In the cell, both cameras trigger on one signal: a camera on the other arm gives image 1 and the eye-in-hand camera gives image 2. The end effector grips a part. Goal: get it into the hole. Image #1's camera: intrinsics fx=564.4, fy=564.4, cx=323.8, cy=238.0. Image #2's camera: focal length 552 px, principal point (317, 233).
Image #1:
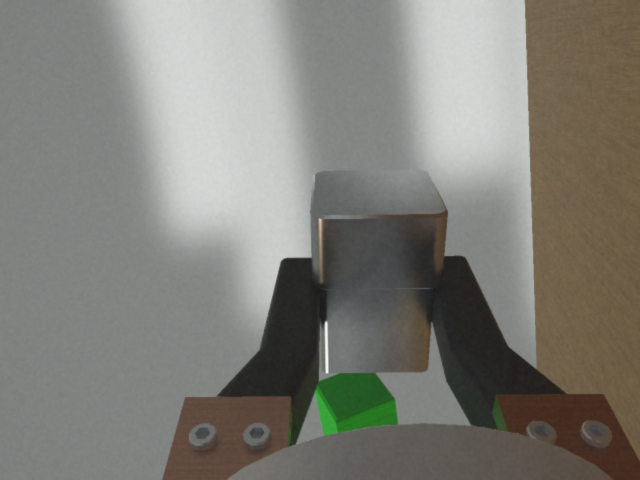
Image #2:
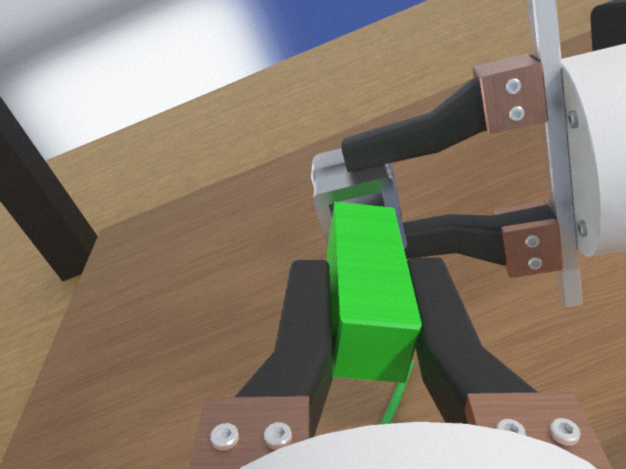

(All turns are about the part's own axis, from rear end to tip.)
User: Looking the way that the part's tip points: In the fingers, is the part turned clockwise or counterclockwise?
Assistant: clockwise
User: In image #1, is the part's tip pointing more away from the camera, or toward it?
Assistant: toward
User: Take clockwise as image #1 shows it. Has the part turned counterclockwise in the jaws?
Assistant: yes
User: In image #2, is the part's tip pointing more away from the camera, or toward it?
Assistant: away
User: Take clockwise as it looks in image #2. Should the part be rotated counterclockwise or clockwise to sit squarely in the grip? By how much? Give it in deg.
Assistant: 8 degrees counterclockwise
